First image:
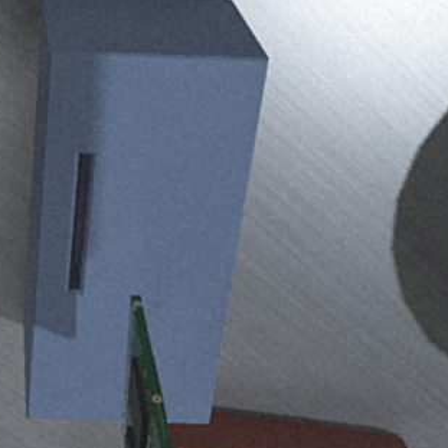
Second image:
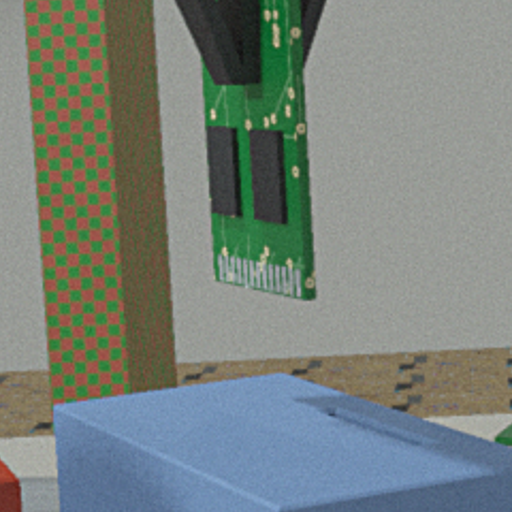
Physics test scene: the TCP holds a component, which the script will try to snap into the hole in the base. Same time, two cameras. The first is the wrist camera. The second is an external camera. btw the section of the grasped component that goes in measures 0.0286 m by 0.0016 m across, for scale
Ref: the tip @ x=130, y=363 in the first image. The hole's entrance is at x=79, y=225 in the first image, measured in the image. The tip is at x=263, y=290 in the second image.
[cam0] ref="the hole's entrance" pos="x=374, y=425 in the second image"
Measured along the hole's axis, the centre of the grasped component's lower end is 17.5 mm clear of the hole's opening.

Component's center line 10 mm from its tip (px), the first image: x=138, y=408
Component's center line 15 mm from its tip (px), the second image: x=257, y=180
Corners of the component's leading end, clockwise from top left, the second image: x=214, y=281, x=224, y=280, x=316, y=299, x=305, y=301
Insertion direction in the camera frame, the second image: [0.05, 0.99, 0.09]
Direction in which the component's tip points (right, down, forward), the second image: [0.05, 0.99, 0.09]
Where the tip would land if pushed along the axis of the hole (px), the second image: x=271, y=417
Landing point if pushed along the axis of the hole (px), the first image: x=118, y=295
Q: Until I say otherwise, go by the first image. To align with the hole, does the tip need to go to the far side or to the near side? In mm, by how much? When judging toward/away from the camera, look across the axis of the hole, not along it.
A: 16.5 mm to the near side
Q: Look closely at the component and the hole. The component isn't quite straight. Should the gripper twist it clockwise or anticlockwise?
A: clockwise
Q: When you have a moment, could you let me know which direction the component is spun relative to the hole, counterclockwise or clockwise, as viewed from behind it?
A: Counterclockwise
